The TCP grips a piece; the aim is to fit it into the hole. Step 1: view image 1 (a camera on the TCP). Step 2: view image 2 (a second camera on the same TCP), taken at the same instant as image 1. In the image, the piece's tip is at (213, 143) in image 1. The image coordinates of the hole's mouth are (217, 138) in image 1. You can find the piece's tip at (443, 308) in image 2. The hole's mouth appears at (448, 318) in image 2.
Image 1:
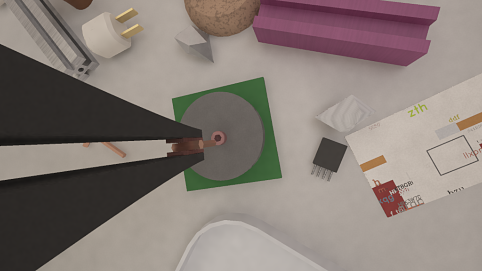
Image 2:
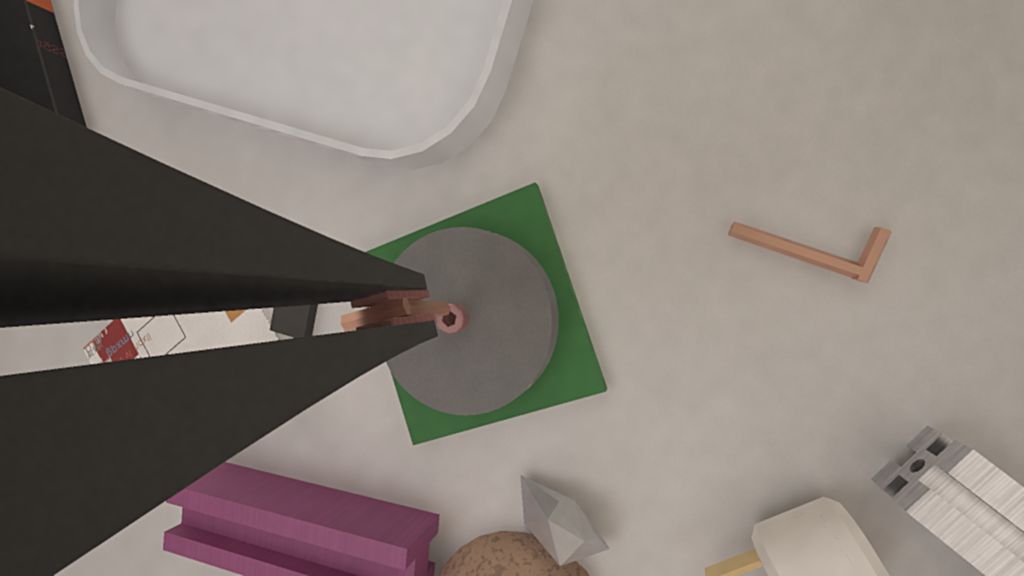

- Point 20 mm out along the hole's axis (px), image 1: (205, 138)
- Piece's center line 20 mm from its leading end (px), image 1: (195, 145)
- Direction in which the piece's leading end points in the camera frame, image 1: [0.36, -0.02, 0.93]
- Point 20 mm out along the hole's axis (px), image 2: (417, 324)
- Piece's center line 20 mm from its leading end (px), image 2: (420, 308)
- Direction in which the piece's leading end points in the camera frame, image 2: [0.15, 0.04, 0.99]
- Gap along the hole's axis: 5 mm
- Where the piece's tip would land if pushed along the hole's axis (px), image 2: (450, 308)
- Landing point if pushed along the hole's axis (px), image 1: (216, 142)

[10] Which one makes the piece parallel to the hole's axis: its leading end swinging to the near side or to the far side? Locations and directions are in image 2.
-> Near side

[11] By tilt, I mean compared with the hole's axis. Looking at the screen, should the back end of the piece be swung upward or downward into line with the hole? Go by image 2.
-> downward

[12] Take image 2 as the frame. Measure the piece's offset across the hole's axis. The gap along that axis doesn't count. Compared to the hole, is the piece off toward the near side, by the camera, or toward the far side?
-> Toward the near side, 1 mm.

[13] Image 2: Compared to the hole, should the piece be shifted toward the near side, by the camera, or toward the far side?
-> Toward the far side, 1 mm.

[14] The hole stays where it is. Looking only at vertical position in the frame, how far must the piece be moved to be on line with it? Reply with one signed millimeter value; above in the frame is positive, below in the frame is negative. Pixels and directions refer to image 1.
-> +3 mm
